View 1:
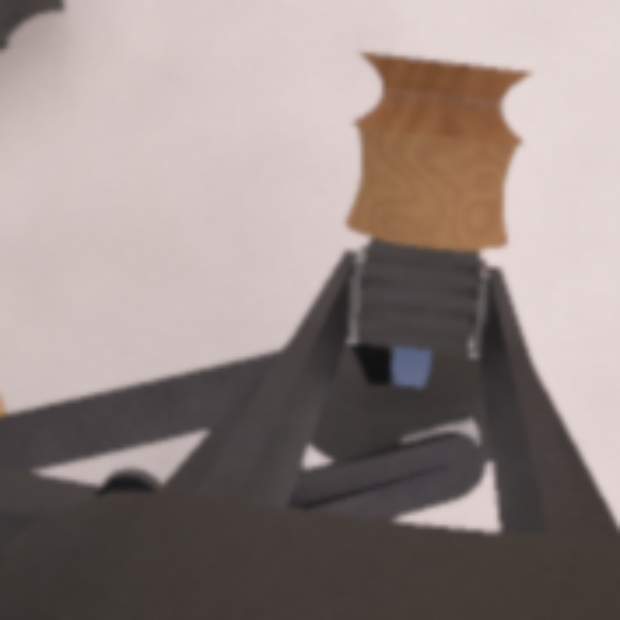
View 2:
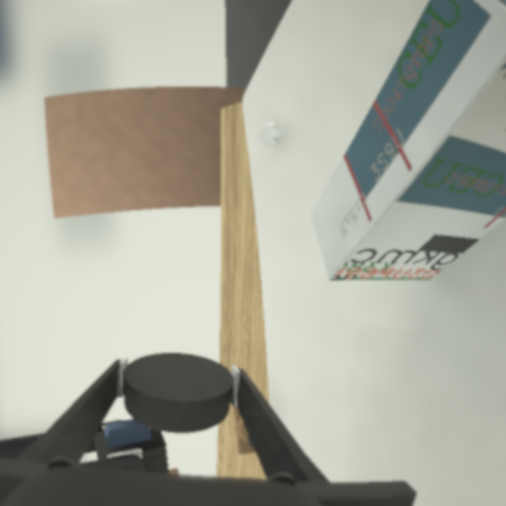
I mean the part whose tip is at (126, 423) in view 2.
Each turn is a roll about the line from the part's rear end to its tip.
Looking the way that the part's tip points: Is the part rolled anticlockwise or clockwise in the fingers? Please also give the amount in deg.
0°

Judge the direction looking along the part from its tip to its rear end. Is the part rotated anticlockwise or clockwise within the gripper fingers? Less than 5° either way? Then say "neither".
neither
